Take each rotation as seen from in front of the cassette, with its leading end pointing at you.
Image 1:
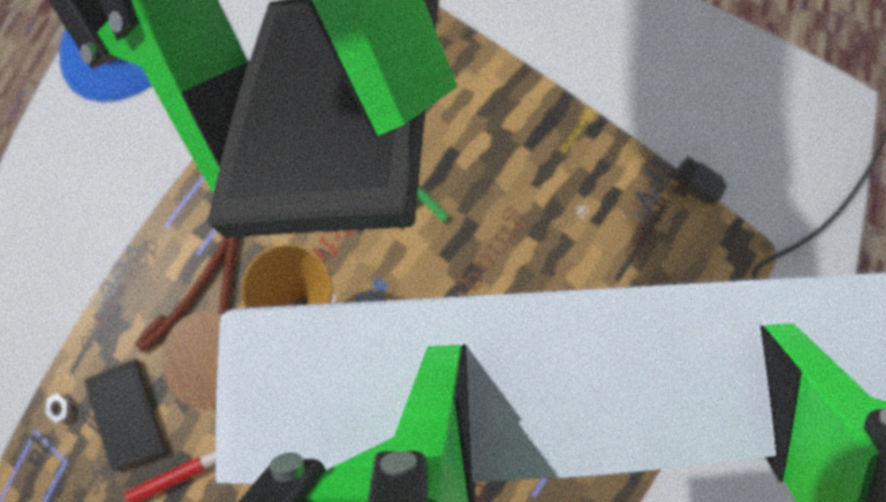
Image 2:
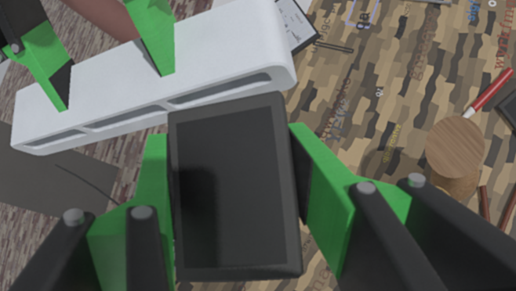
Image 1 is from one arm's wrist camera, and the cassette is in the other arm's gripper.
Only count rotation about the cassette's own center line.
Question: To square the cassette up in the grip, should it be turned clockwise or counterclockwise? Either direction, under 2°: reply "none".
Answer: counterclockwise
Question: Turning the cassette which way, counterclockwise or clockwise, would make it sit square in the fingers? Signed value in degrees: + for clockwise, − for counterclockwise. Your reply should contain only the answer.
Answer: -25
